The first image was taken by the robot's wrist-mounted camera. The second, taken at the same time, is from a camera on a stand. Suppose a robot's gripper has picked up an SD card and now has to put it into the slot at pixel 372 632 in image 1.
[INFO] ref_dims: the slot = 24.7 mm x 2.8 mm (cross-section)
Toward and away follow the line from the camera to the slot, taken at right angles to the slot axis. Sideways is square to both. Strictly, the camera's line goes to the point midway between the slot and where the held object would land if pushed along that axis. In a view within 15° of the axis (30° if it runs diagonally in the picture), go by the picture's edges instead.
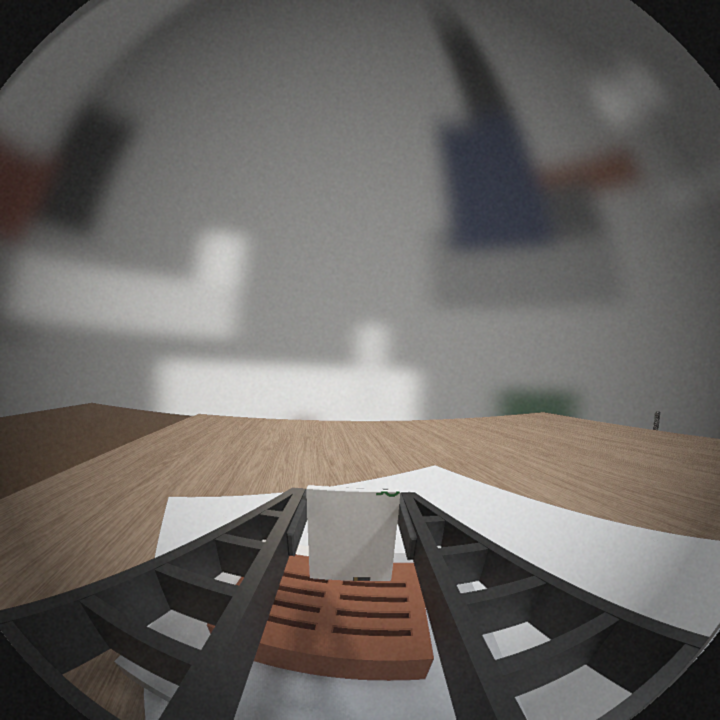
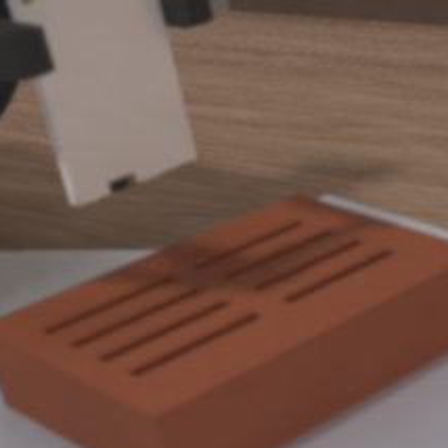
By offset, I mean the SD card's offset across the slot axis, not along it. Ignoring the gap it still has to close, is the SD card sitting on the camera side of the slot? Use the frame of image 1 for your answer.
No

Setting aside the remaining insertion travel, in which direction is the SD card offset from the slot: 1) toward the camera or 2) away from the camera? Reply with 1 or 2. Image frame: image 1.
2

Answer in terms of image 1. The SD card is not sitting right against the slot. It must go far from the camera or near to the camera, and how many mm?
Near to the camera, by 6.1 mm.

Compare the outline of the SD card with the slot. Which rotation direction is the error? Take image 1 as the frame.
Counterclockwise

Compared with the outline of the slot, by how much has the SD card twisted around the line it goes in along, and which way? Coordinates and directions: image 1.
Anticlockwise, 4.3°.

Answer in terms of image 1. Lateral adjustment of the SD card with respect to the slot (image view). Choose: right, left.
Right
